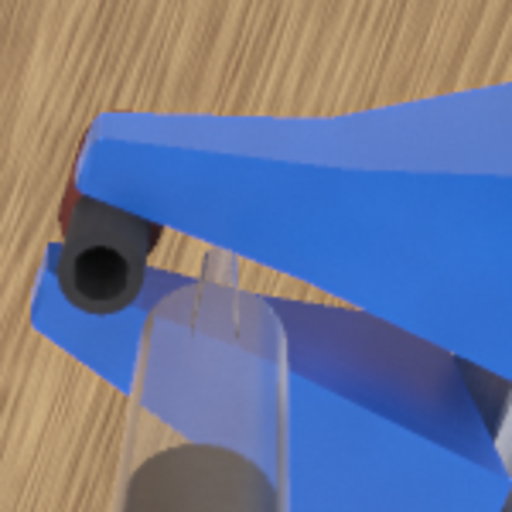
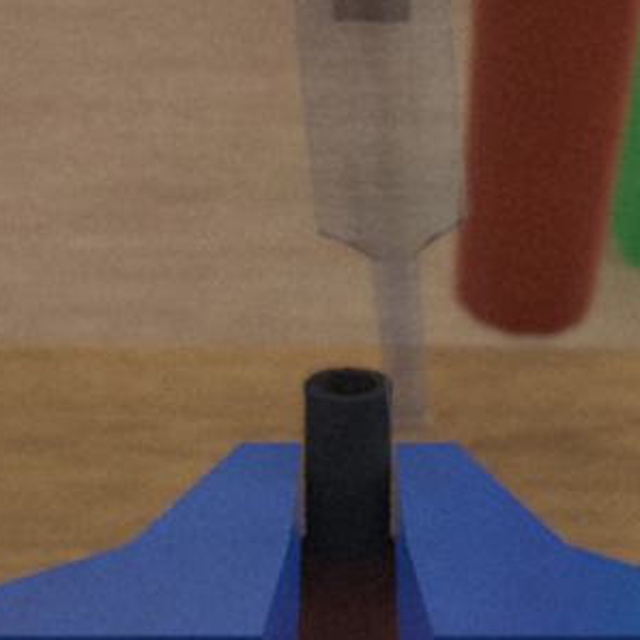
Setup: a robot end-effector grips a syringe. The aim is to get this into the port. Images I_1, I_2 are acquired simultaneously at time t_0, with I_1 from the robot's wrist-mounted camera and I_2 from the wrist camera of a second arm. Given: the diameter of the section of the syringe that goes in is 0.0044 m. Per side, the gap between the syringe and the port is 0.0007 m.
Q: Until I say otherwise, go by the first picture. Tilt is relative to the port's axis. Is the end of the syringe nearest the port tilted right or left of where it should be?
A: right
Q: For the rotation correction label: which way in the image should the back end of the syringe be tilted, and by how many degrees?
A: Right, 2°
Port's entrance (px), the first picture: (100, 273)
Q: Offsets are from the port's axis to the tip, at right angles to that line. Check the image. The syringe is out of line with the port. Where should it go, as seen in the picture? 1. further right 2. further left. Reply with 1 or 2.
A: 2
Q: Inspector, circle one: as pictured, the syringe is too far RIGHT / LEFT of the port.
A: Right
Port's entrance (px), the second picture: (347, 383)
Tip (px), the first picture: (219, 262)
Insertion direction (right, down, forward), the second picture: [0.00, 0.99, 0.16]
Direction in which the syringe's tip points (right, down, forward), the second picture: [0.10, 0.98, 0.15]
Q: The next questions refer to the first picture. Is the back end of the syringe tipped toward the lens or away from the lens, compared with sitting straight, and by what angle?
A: Away from the lens, 5°
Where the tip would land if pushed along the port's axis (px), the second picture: (409, 432)
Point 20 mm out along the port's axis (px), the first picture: (85, 349)
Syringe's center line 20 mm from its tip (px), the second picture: (389, 204)
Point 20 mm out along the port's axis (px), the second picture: (347, 186)
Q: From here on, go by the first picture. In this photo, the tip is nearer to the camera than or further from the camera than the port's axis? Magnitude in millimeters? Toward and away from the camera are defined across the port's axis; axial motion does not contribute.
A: 3 mm nearer
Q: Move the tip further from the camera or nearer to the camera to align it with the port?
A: Further
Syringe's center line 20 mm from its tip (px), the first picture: (212, 356)
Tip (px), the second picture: (409, 422)
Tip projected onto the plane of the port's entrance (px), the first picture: (219, 260)
